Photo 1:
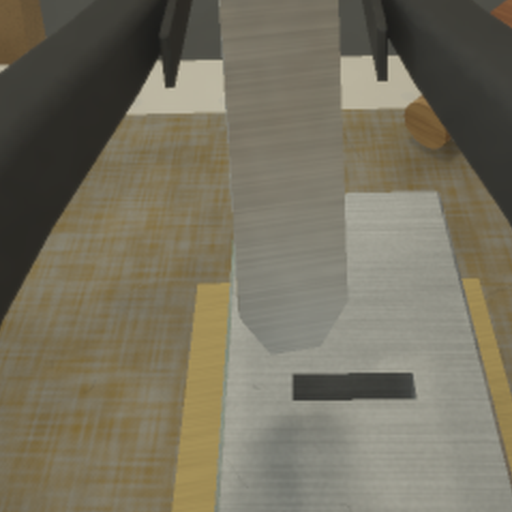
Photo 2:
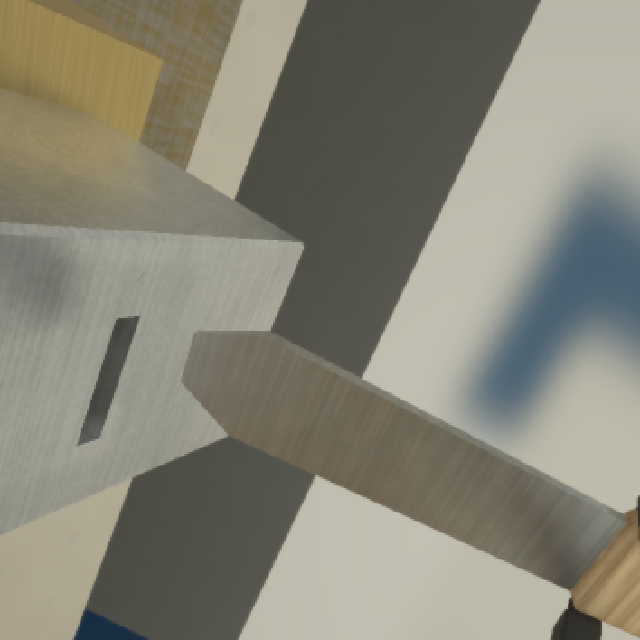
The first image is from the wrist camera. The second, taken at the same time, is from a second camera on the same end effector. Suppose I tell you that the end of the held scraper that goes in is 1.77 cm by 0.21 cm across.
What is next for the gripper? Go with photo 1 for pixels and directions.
Swing the held scraper's back end 11° toward the camera, pivoting on its tip. Roll it 11° clockwise, as seen from its back end. Move the held scraper 9 mm right. Then slide it straight in.
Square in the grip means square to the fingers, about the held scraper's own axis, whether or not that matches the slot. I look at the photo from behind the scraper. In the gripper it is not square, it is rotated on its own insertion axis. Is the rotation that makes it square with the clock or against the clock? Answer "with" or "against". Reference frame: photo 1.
with
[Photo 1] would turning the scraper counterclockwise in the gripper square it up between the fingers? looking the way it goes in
no
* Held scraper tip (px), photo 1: (295, 348)
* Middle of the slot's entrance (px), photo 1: (353, 386)
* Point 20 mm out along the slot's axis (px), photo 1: (351, 297)
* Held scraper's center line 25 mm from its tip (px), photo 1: (288, 210)
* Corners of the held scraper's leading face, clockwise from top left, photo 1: (269, 350), (318, 341), (320, 346), (271, 354)
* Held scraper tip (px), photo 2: (189, 356)
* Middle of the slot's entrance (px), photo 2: (107, 382)
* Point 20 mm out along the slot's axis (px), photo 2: (242, 455)
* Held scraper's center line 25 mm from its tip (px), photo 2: (363, 441)
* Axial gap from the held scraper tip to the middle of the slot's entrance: 9 mm
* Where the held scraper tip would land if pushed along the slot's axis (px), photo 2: (128, 322)
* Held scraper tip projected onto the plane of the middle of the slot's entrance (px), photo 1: (297, 384)
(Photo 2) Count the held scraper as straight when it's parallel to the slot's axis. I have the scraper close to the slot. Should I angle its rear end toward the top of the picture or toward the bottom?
Bottom
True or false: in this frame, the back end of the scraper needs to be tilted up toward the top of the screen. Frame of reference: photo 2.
False
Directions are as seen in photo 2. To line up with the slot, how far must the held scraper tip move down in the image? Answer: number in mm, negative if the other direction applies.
+9
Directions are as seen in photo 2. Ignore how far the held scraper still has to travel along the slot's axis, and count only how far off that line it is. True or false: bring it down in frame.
True
